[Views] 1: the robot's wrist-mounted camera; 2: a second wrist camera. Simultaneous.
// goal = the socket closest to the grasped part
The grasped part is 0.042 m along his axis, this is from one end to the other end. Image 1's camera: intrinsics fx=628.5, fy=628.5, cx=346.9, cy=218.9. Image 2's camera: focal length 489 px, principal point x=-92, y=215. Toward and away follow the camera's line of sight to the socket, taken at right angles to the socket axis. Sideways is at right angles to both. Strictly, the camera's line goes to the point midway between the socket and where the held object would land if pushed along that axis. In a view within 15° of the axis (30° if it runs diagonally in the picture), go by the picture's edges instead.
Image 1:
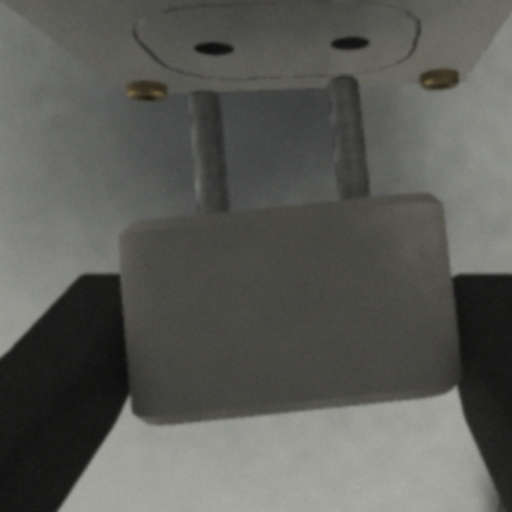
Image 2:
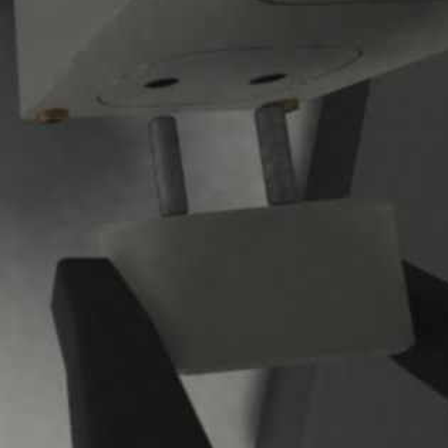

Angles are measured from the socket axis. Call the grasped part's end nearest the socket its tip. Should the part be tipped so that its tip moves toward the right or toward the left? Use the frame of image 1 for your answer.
Its tip should move toward the right.

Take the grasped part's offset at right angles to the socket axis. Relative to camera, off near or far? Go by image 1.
Near

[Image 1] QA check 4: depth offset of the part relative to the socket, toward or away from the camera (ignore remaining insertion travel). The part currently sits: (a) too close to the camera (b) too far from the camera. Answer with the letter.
a

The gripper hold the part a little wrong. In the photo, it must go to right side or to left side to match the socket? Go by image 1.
Right side
